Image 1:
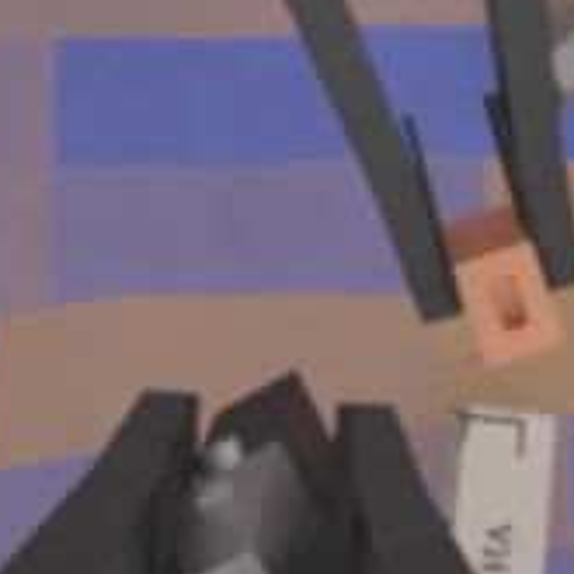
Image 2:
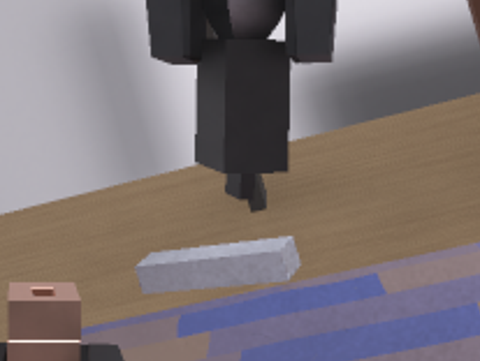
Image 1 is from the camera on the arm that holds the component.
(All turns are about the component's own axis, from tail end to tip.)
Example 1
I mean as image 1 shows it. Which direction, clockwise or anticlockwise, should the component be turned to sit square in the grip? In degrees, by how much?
32° clockwise
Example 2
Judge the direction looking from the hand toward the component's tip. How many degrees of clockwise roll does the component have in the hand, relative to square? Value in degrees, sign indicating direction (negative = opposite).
-32
